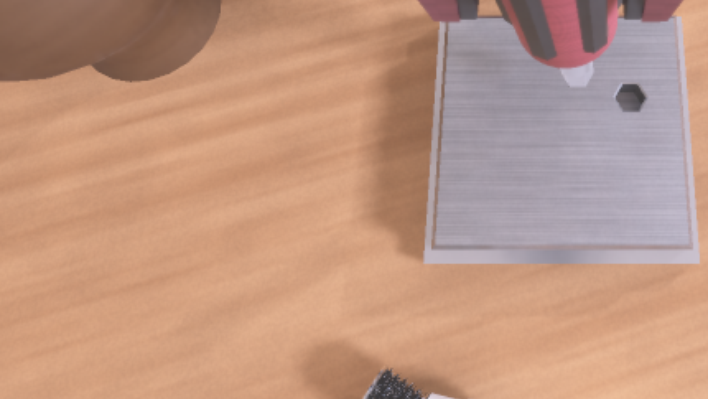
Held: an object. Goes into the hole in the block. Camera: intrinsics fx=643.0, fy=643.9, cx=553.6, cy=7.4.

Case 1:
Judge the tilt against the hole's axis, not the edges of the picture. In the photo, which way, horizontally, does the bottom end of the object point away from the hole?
Right

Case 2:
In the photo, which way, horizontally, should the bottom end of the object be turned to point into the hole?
Left

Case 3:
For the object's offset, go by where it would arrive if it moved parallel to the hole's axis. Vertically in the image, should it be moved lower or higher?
Lower

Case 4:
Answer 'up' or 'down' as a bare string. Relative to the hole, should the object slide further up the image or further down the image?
down

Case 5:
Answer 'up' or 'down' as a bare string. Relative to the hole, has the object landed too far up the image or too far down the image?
up

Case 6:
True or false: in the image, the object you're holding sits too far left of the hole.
True
